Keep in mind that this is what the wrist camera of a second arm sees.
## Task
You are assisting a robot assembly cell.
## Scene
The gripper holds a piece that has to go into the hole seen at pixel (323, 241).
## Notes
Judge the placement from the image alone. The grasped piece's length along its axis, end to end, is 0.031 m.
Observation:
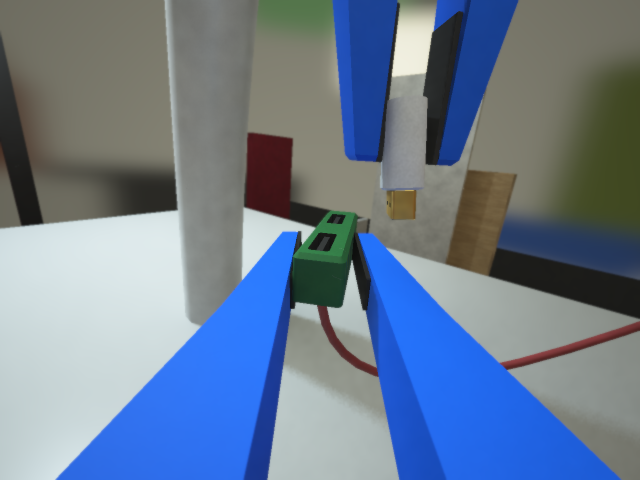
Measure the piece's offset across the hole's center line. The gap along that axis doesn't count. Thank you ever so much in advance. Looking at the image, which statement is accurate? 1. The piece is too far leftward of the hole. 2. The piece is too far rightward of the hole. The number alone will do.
2
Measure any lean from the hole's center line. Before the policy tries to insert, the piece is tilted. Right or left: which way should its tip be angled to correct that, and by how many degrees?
Left, 6 degrees
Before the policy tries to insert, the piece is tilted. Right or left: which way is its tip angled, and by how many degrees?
Right, 6 degrees
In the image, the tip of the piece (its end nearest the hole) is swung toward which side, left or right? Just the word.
right
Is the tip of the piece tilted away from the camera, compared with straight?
No
